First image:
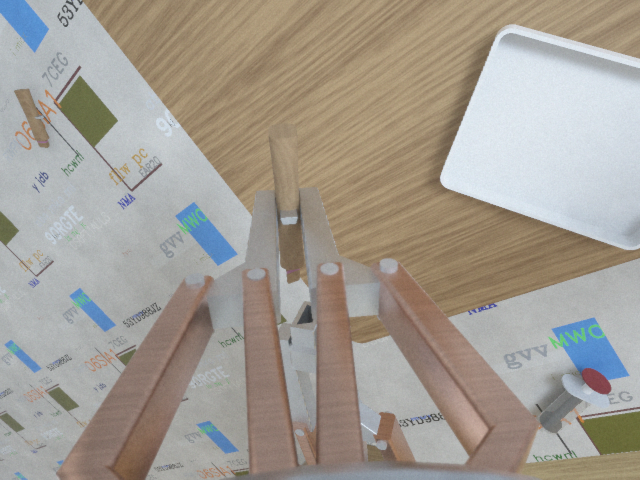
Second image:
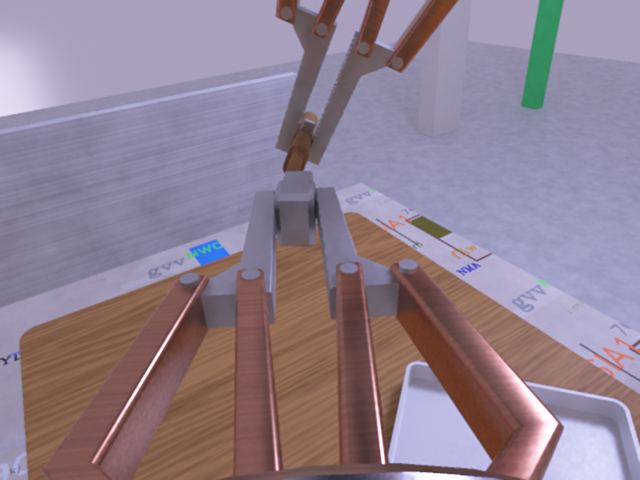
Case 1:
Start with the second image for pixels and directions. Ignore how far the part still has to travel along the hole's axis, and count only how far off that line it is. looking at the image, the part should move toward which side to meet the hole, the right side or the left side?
the right side
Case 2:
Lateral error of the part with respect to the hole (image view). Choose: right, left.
Left
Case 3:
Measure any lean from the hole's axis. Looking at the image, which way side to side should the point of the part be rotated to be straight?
Right
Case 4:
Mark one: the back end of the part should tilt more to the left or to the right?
left
